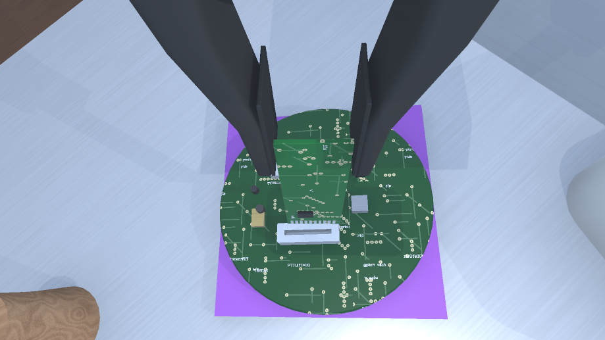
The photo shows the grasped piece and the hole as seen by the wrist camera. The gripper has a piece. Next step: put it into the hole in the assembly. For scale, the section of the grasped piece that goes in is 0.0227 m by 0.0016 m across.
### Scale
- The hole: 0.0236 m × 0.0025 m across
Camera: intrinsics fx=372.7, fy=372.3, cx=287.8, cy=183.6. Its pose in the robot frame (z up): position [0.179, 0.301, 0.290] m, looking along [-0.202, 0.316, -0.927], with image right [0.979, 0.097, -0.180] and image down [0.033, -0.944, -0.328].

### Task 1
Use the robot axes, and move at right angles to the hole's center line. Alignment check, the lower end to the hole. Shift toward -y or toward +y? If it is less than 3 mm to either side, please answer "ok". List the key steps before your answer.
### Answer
Move to the right ≈ -5.8 mm, along [1.00, 0.10, 0.00]
Move toward the bottom of the picture ≈ -0.7 mm, along [0.10, -1.00, 0.00]
y: -5.8 × 0.1 + -0.7 × -1.0 = 0.1 mm
So: ok

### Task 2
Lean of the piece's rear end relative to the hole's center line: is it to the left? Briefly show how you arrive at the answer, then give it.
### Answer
Lower end at (313, 222)
50 mm back along its center line: (313, 167)
If it were straight, that would be at (295, 184)
The difference has a component of 18.5 px to the right
At about 3.15 px/mm, that's 18.5 / 3.15 = 5.9 mm
Its rear end leans asin(5.9 / 50) = 7° that way, so its lower end points to the left
So: No

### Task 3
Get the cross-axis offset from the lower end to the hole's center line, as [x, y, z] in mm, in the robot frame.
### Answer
[-5.9, 0.2, 0.0]

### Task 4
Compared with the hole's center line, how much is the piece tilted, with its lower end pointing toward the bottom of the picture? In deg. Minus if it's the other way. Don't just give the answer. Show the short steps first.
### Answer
Lower end at (313, 222)
50 mm back along its center line: (313, 167)
If it were straight, that would be at (295, 184)
The difference has a component of 16.8 px toward the top of the picture
At about 2.97 px/mm, that's 16.8 / 2.97 = 5.7 mm
Its rear end leans asin(5.7 / 50) = 7° that way, so its lower end points toward the bottom of the picture
So: 7

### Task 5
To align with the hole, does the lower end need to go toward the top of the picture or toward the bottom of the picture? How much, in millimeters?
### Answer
Up, 0.7 mm

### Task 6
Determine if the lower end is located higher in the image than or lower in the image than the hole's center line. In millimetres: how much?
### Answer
Lower, 0.7 mm

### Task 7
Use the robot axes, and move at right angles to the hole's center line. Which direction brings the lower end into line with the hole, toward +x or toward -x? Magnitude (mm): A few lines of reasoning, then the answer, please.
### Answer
Move to the right ≈ -5.8 mm, along [1.00, 0.10, 0.00]
Move toward the bottom of the picture ≈ -0.7 mm, along [0.10, -1.00, 0.00]
x: -5.8 × 1.0 + -0.7 × 0.1 = -5.9 mm
So: -x, 5.9 mm

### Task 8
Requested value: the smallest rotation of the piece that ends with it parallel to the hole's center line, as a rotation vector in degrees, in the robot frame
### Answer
[7, -6, 0]

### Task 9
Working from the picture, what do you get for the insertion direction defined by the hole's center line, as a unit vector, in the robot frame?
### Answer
[0.00, 0.00, -1.00]

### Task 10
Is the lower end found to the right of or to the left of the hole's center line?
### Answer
Right

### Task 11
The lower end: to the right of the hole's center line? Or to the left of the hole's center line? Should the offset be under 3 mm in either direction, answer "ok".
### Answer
Right

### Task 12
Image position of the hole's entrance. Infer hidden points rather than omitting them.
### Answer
(307, 232)

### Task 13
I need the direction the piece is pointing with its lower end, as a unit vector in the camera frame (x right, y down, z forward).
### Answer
[0.06, 0.44, 0.90]

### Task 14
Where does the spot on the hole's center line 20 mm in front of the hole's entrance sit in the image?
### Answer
(301, 222)

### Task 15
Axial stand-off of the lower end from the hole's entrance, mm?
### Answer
Unclear from nearly end-on: probably 19 to 38 mm. A side view would settle it.

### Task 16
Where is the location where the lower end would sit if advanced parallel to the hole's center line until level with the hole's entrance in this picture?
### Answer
(319, 233)
